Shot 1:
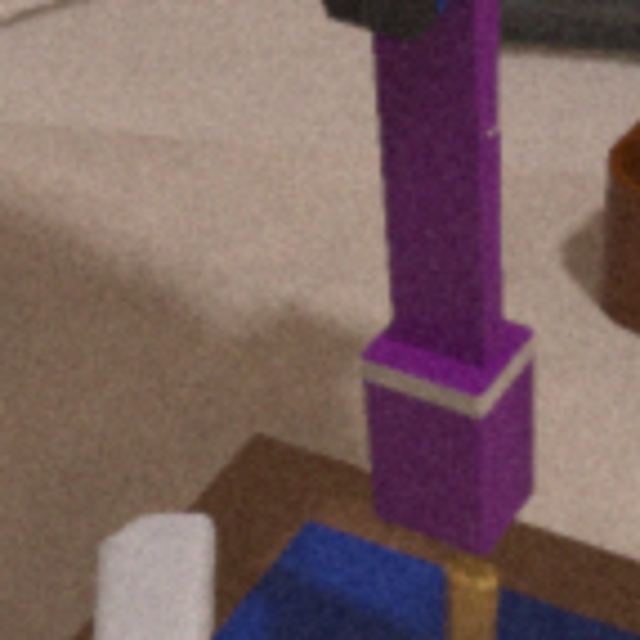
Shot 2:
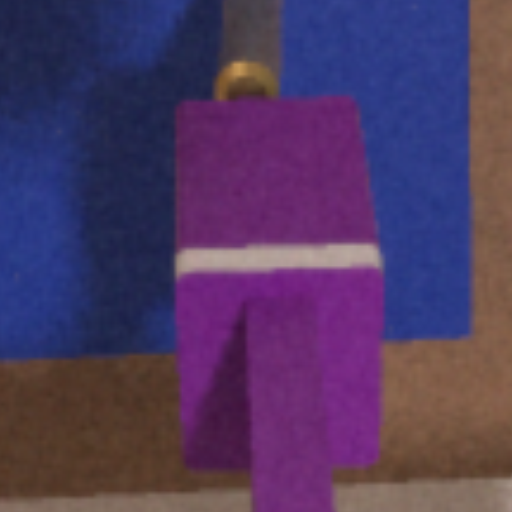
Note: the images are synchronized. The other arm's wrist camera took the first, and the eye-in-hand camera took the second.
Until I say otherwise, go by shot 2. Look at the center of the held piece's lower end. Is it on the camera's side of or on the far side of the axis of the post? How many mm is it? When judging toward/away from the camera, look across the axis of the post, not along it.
Far side, 1.4 mm
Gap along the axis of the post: 10.8 mm
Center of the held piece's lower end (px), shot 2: (268, 193)
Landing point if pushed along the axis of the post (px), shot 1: (454, 572)

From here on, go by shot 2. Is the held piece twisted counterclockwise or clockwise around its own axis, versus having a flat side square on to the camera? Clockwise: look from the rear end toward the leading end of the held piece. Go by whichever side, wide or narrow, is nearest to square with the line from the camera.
Clockwise
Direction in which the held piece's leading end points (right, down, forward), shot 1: [0.02, 0.68, 0.74]
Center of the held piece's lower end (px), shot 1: (455, 503)
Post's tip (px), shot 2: (247, 107)
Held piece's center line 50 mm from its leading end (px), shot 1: (438, 116)
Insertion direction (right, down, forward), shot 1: [-0.02, 0.70, 0.71]

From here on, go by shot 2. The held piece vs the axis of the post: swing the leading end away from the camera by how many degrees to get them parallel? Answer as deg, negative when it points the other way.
1

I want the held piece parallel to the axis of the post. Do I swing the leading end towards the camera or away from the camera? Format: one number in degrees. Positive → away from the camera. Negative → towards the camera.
1
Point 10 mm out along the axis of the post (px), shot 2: (243, 168)

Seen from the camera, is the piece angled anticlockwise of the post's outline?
No

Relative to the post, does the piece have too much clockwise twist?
Yes.

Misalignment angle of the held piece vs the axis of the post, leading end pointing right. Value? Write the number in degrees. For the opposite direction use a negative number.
-3

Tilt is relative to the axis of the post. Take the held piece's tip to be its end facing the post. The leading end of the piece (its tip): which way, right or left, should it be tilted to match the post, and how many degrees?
Right, 3°
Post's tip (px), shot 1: (472, 567)
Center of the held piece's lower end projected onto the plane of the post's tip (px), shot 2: (270, 126)
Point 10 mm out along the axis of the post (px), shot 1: (473, 504)
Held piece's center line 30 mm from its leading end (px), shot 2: (285, 437)

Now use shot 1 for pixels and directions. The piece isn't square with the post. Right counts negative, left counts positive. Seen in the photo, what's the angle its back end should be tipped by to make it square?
-3°

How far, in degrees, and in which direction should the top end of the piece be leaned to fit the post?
3° to the right

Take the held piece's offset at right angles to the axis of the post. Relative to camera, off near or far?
Near

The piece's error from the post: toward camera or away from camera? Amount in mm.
Toward camera, 0.8 mm.
